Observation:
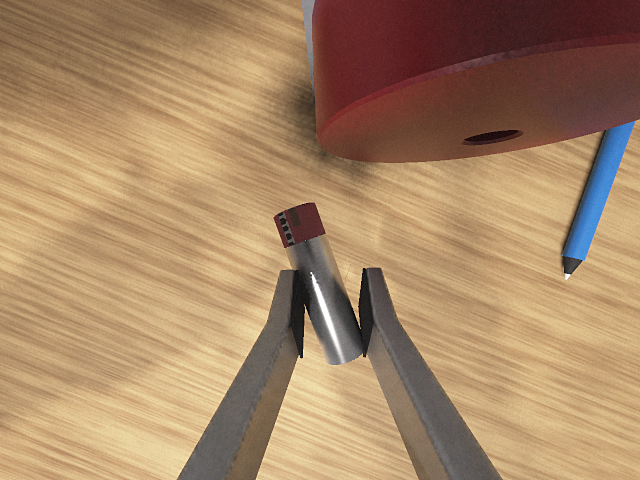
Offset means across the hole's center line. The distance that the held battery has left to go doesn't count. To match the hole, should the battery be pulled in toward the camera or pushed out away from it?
Pushed out
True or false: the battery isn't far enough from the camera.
True
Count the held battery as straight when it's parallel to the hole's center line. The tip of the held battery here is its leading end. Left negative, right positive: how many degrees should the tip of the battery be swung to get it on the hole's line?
18°
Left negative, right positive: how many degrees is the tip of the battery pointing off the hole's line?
-18°
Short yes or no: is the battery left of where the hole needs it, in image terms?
Yes
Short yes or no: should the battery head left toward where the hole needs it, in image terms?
No
